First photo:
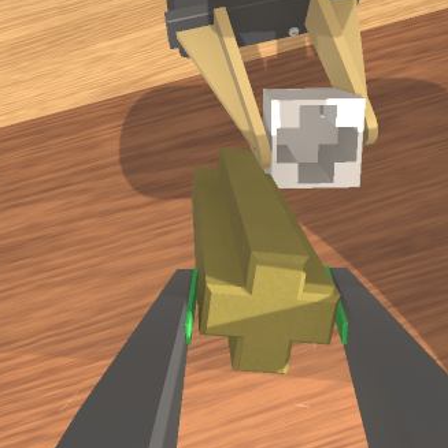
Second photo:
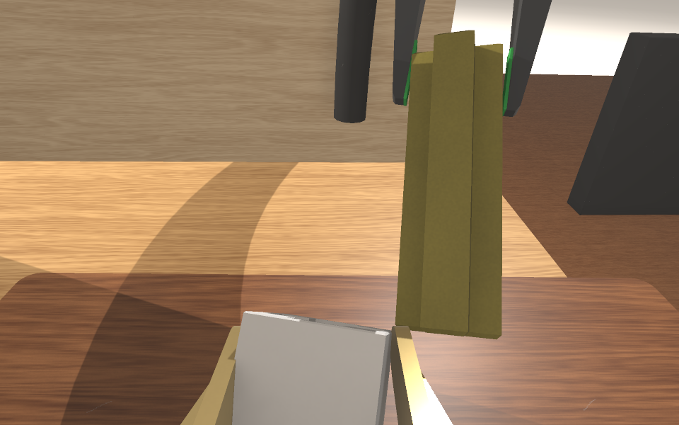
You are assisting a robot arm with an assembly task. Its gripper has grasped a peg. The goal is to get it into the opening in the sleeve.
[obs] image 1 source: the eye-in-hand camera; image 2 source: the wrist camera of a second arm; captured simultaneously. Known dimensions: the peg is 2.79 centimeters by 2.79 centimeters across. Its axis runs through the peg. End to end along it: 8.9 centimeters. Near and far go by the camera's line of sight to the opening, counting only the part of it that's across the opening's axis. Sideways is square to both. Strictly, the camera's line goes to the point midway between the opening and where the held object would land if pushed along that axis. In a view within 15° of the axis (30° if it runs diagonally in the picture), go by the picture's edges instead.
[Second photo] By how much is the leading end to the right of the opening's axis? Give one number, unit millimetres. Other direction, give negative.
32.6
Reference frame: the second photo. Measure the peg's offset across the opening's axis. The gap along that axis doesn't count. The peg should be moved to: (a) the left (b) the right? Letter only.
a
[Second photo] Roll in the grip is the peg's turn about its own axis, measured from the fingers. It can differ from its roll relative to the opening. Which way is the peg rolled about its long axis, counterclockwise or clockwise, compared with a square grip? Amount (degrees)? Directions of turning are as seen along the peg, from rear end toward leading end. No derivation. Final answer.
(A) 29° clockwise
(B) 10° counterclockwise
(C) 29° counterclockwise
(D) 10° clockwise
D
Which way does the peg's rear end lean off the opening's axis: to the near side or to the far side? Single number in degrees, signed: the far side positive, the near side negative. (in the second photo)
0
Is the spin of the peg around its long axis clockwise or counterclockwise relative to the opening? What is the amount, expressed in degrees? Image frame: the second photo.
clockwise, 8°
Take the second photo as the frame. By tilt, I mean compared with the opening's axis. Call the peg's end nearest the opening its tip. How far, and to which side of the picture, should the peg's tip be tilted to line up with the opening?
3° to the left
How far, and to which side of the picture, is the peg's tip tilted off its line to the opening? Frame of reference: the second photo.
3° to the right
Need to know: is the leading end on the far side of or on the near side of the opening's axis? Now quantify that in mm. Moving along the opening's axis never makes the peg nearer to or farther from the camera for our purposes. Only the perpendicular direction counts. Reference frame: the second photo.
far side, 12.1 mm
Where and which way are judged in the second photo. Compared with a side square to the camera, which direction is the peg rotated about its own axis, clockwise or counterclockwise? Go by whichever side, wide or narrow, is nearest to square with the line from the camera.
clockwise
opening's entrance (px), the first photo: (317, 145)
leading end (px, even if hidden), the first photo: (230, 184)
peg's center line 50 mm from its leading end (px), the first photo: (247, 240)
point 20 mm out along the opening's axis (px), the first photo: (329, 159)
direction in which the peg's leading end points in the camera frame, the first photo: [-0.05, -0.27, 0.96]
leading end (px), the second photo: (447, 334)
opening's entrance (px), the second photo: (327, 321)
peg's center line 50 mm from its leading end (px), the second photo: (453, 166)
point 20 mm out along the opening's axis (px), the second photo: (338, 247)
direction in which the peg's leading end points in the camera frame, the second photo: [-0.10, 0.97, -0.24]
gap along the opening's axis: 1.5 mm
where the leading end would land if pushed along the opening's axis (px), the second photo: (447, 339)
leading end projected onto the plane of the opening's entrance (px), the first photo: (230, 183)
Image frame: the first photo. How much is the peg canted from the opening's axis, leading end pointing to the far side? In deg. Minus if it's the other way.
-1
